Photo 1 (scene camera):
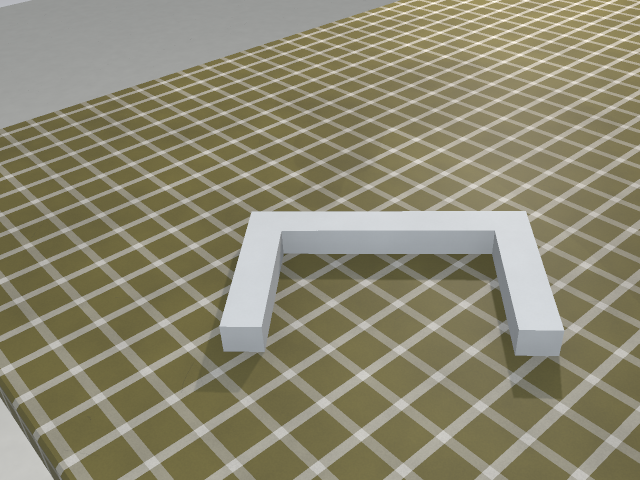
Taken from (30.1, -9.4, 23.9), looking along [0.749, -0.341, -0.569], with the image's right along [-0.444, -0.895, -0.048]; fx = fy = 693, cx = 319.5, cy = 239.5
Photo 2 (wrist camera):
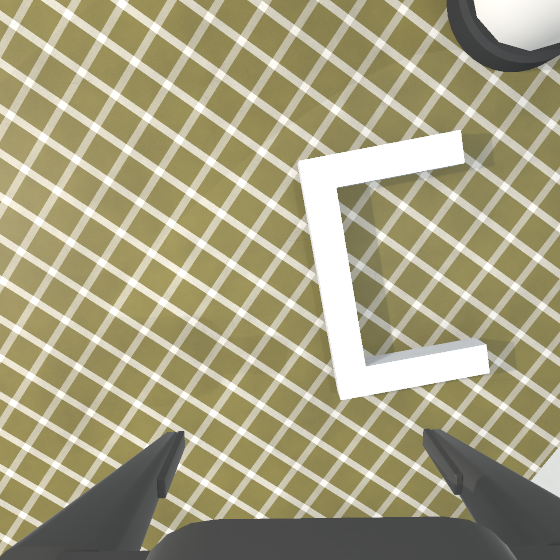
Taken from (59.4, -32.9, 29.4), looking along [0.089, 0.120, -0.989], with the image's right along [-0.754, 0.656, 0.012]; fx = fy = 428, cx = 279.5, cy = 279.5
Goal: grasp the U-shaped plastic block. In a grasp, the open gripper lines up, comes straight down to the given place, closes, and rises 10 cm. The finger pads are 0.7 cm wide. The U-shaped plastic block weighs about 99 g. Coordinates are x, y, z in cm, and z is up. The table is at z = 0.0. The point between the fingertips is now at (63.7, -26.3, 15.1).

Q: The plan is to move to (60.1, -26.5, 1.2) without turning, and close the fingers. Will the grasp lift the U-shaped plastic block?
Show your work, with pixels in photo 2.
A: Open fingertips: (266, 296) and (393, 296)
Their height above the table: 1.2 cm
Way in: clear.
The fingers overlap it by 0.4 cm from their tips.
Width at the pads: 2.1 cm
Once gripped, the pads press on it about 10° from head-on.
Weight: about 99 g
Center of mass: (372, 273), 2.8 cm horizontally from the middle of where it's gripped
The pads can hold that.
Answer: Yes

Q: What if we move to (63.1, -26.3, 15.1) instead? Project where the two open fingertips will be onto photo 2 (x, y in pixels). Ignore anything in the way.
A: (199, 427) and (437, 425)

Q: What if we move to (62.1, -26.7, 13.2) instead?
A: (219, 382) and (433, 380)

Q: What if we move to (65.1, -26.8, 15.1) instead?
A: (147, 453) and (384, 450)

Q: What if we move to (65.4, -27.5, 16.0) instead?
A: (118, 459) and (371, 456)
